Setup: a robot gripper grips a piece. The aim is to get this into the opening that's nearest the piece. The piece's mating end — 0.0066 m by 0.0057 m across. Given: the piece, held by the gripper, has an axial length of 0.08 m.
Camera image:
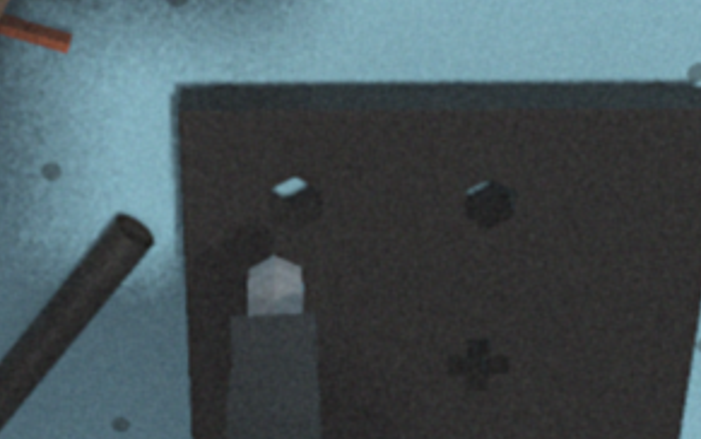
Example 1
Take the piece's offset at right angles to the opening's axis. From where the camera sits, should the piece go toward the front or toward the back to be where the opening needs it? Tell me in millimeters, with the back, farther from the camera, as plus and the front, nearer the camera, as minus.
+3.0 mm

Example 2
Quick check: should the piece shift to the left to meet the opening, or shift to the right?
It should shift to the right.
